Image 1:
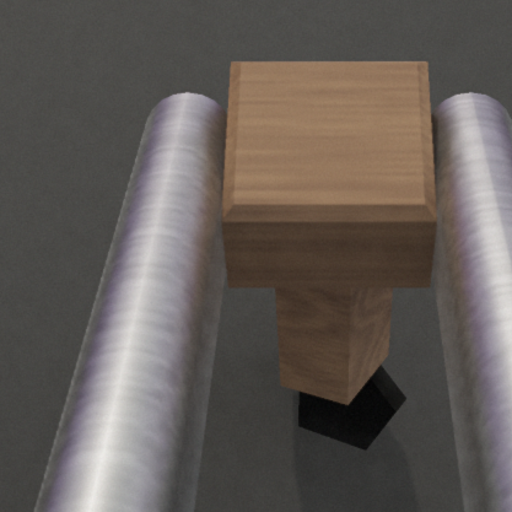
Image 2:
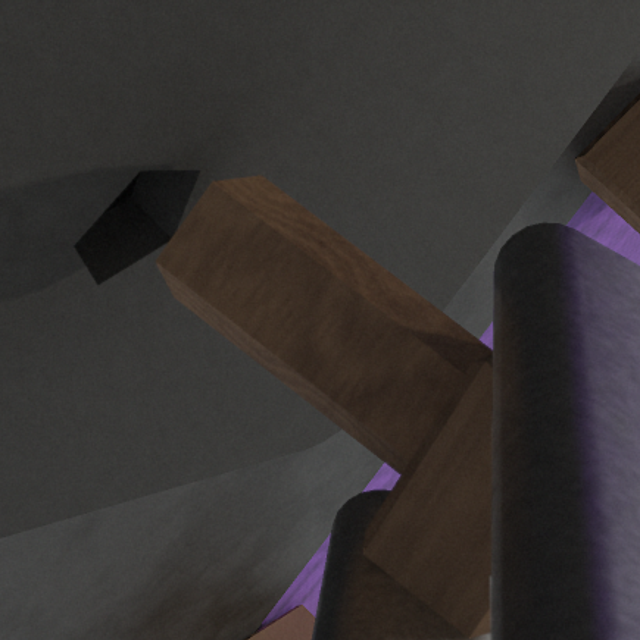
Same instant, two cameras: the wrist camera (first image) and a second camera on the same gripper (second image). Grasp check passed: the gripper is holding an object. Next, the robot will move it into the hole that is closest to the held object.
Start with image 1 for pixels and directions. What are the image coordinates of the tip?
(329, 354)

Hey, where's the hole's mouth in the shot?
(347, 395)

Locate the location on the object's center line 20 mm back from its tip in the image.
(329, 245)

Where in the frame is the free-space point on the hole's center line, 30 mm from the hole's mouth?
(381, 255)

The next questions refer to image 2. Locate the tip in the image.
(208, 232)

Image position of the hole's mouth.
(137, 223)

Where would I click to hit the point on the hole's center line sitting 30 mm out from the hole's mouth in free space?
(406, 492)

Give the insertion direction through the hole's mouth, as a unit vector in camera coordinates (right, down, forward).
[-0.70, -0.68, 0.22]

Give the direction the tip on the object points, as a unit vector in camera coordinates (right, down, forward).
[-0.78, -0.60, 0.18]

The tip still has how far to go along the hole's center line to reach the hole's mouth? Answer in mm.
4.0 mm

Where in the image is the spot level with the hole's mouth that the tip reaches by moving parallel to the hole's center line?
(174, 198)

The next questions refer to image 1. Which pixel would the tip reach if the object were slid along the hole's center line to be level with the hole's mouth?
(325, 371)

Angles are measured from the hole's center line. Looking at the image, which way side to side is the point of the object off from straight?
Right

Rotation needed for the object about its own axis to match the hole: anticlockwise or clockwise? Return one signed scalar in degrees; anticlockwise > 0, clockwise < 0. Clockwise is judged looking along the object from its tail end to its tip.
-0.5

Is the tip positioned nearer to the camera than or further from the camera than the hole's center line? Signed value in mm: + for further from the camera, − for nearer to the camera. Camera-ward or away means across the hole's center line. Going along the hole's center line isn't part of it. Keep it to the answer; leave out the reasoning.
2.2

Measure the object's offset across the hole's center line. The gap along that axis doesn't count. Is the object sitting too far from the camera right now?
Yes

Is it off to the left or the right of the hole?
left

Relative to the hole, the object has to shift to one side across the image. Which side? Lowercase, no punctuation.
right

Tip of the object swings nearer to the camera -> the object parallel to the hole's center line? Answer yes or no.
No

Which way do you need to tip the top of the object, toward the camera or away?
toward

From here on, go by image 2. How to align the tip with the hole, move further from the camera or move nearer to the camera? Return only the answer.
Nearer

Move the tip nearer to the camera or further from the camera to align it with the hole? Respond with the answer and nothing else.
Nearer
